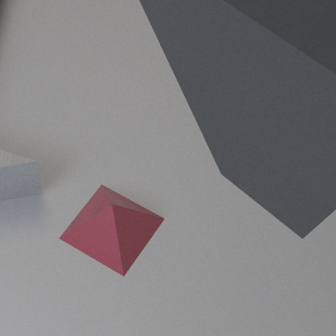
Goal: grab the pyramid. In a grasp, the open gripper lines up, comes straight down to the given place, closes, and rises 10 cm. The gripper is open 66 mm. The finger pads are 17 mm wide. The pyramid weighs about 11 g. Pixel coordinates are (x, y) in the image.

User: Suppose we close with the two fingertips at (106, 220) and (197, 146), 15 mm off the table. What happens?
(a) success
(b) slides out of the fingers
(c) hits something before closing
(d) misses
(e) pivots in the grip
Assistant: c
